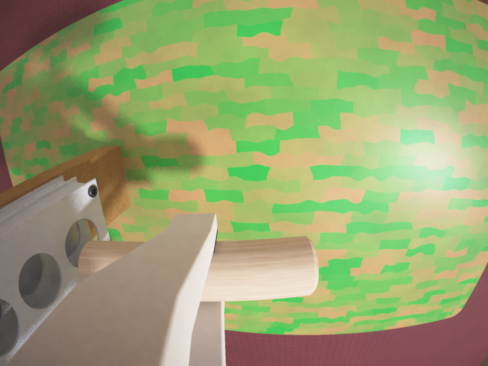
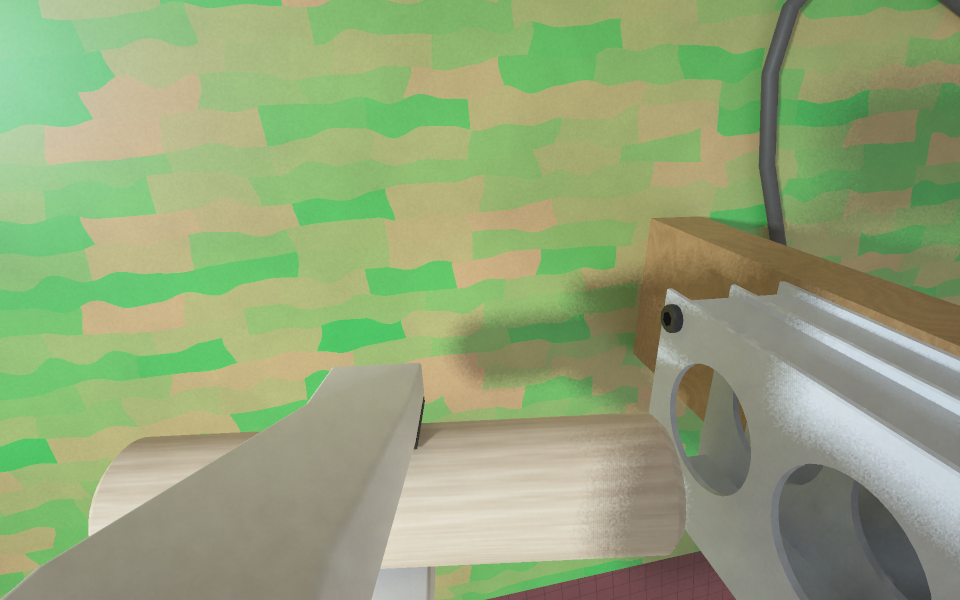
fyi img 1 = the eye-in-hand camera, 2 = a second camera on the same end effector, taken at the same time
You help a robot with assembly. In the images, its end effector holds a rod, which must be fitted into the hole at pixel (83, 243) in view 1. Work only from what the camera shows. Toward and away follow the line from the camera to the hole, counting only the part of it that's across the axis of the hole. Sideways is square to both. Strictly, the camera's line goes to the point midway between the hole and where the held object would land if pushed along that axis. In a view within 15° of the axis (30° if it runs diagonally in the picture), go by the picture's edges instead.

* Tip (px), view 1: [91, 265]
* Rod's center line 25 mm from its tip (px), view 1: [135, 269]
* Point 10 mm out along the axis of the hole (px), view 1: [95, 247]
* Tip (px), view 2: [663, 479]
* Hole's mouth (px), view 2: [705, 427]
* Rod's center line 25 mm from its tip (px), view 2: [531, 486]
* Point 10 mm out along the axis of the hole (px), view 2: [663, 432]
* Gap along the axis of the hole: 17.9 mm
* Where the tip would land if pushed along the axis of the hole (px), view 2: [747, 468]
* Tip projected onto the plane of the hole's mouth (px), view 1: [68, 257]
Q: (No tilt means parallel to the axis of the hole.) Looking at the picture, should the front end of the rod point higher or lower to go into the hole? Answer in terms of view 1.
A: higher
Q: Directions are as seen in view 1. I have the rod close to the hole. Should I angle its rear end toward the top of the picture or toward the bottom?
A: Bottom
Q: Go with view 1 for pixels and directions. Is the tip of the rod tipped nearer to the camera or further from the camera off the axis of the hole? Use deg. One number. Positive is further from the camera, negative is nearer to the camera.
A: -5
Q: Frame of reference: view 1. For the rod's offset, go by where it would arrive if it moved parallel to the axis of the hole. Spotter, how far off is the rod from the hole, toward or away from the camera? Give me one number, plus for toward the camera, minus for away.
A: +9.3 mm
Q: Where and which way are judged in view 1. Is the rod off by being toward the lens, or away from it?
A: Toward the lens, 9.3 mm.
